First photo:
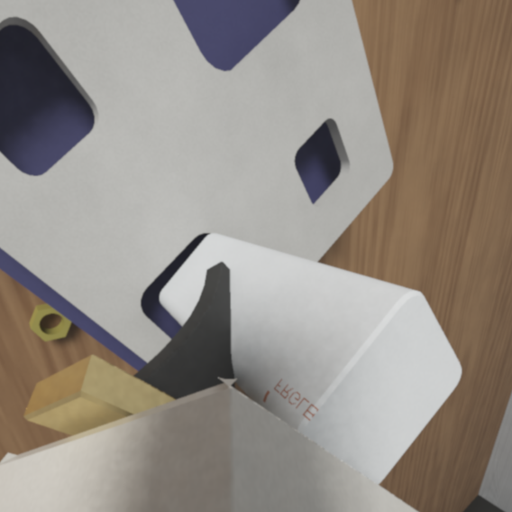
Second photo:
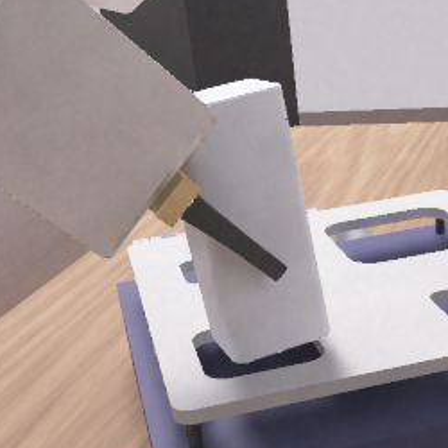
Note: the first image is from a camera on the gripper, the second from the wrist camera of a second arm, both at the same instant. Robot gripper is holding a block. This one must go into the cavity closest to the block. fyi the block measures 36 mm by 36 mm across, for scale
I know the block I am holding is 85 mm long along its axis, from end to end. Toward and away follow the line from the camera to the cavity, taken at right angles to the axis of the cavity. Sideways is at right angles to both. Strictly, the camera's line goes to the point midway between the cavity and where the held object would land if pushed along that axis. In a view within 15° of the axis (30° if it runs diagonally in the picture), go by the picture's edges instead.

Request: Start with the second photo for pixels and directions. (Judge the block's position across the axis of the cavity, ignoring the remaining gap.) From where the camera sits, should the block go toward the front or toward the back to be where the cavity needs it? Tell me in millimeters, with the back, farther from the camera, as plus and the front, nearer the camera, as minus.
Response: -0.8 mm

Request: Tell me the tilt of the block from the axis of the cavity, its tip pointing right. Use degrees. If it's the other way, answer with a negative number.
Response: 5

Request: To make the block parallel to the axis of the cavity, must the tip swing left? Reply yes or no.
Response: yes

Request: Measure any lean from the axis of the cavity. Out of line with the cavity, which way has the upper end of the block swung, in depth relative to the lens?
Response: Away from the lens

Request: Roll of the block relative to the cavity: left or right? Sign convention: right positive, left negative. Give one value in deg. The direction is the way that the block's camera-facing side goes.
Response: 6
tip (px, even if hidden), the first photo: [213, 290]
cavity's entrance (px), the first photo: [201, 297]
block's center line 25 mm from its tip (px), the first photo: [243, 309]
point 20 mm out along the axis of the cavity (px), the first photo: [228, 312]
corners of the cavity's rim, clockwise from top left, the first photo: [207, 224], [257, 293], [196, 362], [131, 303]
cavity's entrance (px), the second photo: [256, 344]
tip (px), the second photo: [270, 335]
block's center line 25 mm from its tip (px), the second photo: [254, 269]
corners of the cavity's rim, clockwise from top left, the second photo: [188, 333], [299, 311], [330, 357], [207, 382]
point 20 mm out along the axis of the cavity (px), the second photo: [249, 292]
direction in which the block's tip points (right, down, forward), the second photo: [0.20, 0.89, 0.41]
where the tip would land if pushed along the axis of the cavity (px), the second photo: [271, 341]
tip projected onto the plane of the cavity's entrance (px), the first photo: [210, 288]

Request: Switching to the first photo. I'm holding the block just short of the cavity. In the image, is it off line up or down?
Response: up

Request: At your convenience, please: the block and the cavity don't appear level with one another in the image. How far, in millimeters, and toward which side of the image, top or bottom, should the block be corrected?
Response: Toward the bottom, 5.0 mm
